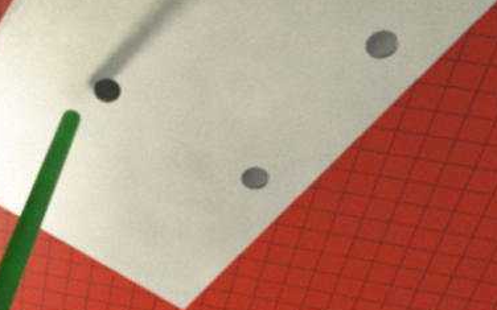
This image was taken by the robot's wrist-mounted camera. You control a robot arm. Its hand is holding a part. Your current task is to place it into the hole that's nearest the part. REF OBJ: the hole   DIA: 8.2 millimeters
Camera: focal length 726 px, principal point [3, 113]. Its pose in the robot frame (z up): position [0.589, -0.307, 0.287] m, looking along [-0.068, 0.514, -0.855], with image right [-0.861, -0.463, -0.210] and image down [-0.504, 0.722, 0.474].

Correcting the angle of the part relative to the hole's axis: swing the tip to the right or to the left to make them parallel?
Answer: left

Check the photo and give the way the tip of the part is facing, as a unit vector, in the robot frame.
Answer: [-0.05, -0.03, -1.00]

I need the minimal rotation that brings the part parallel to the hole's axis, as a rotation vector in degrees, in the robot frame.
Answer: [2, -3, 0]

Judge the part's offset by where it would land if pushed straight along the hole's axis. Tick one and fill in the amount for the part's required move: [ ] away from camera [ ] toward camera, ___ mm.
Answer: Toward camera, 7 mm

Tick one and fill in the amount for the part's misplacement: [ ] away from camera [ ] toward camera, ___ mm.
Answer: Away from camera, 7 mm

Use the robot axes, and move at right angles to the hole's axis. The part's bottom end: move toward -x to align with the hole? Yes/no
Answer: yes

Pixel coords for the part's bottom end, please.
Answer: [71, 118]

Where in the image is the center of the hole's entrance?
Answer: [107, 90]

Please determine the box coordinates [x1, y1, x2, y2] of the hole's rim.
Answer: [93, 78, 121, 102]

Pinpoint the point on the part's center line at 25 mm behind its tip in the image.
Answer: [53, 162]

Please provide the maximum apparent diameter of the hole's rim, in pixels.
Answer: 28

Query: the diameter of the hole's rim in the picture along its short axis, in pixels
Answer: 24

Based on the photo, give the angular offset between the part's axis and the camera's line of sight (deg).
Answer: 31

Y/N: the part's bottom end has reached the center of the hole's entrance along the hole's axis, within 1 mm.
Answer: no

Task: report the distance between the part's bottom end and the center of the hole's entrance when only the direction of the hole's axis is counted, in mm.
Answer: 8

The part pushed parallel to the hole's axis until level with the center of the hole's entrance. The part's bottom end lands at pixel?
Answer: [74, 105]

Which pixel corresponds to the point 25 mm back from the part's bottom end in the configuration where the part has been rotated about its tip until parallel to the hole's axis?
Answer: [59, 163]
